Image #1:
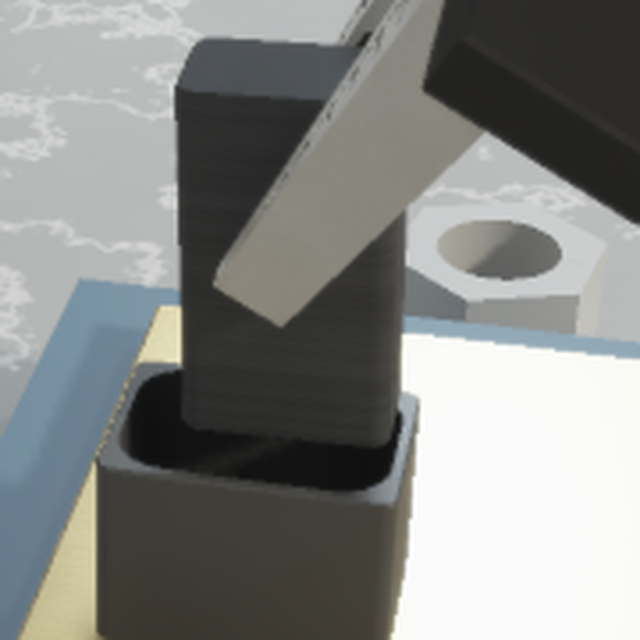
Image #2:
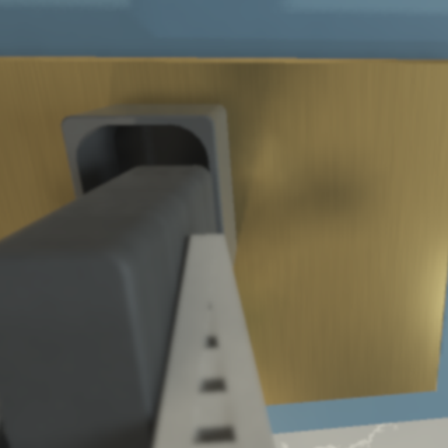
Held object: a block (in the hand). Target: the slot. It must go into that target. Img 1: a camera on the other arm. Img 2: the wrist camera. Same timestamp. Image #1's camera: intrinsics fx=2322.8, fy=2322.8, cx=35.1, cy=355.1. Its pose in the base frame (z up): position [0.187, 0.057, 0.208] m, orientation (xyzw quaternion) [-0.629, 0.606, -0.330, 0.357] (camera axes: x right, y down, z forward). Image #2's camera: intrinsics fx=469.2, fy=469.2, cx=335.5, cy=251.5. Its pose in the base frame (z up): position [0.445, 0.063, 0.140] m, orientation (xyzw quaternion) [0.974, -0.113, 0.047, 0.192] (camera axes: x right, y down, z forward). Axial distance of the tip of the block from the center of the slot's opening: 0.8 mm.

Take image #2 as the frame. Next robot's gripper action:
Tilt the block's rear end 3° to the right, pivoting on its tip. Move the block 4.3 mm to the left and 3.0 mm toward the top of the picture. Then slide it straight in.
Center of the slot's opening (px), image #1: [261, 428]
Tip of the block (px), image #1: [292, 406]
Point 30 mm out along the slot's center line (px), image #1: [270, 205]
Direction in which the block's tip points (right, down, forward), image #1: [0.06, 0.83, 0.56]
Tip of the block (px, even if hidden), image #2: [177, 233]
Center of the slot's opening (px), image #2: [152, 216]
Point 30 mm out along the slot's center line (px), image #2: [96, 289]
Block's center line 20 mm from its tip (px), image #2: [145, 274]
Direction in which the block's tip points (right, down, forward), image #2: [-0.09, -0.34, 0.94]
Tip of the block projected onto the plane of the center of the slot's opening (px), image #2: [178, 231]
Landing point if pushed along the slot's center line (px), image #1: [292, 412]

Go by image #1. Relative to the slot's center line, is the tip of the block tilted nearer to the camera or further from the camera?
Further

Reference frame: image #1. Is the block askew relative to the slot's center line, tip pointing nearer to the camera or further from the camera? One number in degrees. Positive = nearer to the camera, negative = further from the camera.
-2
